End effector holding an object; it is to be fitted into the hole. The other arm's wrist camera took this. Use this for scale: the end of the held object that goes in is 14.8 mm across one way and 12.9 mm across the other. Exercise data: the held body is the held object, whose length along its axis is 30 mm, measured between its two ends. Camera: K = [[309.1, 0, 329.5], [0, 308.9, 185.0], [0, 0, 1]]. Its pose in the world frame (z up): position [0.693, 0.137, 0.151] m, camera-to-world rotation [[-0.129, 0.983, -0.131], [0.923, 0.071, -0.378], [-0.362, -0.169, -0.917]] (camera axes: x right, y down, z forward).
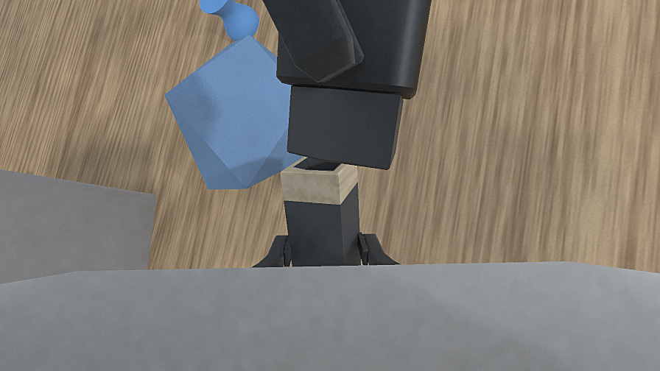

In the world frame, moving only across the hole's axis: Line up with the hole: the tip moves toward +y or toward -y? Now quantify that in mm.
25.2 mm -y

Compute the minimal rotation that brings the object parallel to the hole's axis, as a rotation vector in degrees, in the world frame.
[3, 9, 6]

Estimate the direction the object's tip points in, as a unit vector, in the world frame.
[0.93, -0.12, -0.36]

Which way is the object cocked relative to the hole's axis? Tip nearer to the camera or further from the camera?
Nearer

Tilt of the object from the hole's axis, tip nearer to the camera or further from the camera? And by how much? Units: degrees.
5 deg nearer

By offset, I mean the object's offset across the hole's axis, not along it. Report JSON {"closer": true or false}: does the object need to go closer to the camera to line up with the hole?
{"closer": false}

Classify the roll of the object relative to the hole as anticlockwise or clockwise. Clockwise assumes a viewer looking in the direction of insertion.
Anticlockwise
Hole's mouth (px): (320, 162)
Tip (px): (345, 154)
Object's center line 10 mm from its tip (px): (353, 77)
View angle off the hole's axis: 74 deg
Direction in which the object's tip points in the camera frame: [-0.10, 0.96, 0.25]
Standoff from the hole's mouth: 15.3 mm
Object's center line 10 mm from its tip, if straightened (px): (341, 77)
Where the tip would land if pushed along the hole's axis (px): (350, 251)
